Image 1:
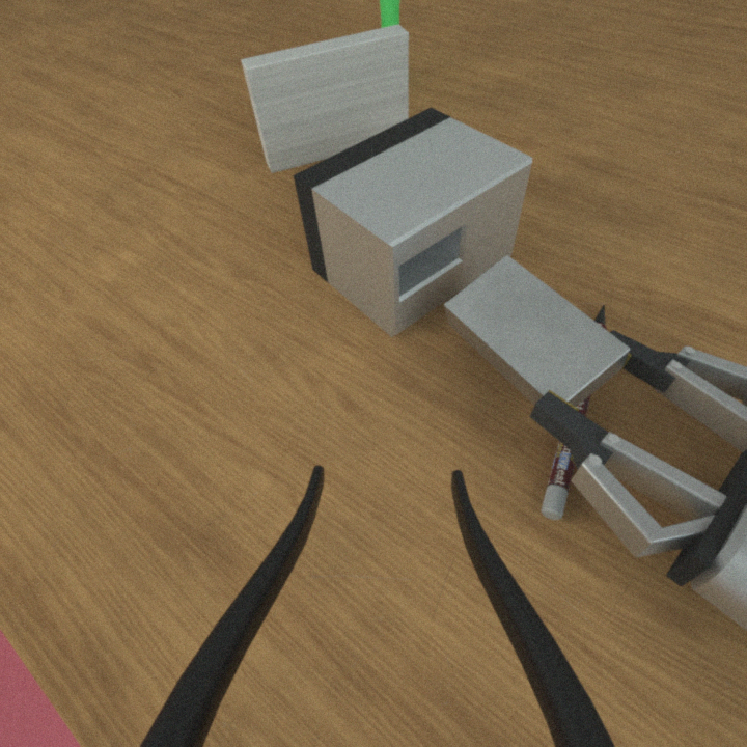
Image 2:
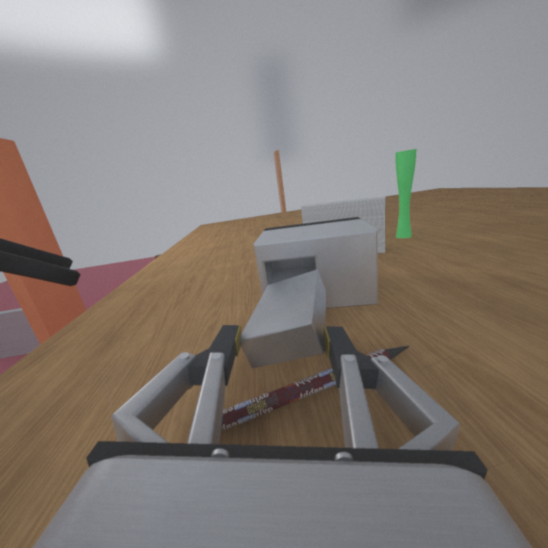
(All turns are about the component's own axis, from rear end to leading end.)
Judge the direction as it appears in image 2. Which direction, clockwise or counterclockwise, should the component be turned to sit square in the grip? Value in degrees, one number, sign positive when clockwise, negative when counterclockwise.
22
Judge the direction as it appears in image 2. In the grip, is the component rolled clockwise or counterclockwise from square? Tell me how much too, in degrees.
Counterclockwise, 22°
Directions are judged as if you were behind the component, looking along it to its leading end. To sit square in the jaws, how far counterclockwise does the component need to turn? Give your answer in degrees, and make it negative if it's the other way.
-22
